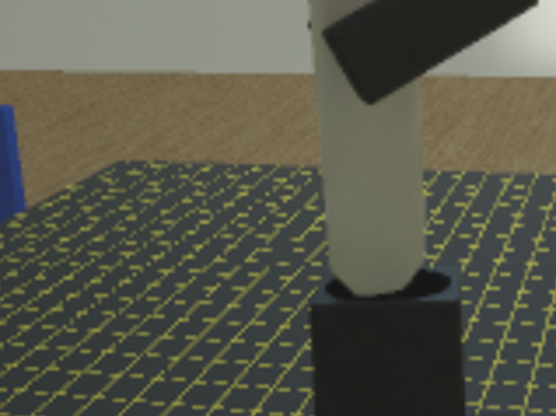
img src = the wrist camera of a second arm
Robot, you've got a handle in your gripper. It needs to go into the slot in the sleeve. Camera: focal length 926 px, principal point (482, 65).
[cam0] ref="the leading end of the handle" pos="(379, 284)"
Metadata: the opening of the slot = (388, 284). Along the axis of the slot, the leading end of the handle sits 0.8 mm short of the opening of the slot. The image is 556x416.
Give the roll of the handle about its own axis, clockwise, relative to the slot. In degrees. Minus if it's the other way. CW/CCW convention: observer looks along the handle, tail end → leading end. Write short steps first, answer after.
Across its leading end, its midline runs from (351, 289) to (407, 279)
Matched to the slot, that would run from (351, 285) to (408, 283)
So it's rolled about 14° counterclockwise
Answer: -14

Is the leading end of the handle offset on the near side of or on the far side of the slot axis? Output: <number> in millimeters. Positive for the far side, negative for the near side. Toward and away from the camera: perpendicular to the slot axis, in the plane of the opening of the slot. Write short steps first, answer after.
Leading end at (379, 284), slot at (388, 284)
Gap along the axis ≈ 0.8 mm
Pushed straight in, it lands at (379, 290)
Its miss has a component of 5.2 px to the near side
Scale that way ≈ 2.65 px/mm
Offset = 5.2 / 2.65 = 2.0 mm
Answer: -2.0

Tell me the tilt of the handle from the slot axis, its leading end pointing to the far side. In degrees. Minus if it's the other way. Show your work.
If it were straight, the handle would be seen about 70° from end-on
It's seen about 54° from end-on
Its tail end leans 70 - 54 = 16° to the near side, so its leading end points to the far side
Answer: +16

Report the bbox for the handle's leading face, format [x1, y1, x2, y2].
[351, 273, 407, 296]

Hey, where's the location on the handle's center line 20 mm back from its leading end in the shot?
(372, 152)

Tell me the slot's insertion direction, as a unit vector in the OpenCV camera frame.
[0.03, 0.99, 0.13]
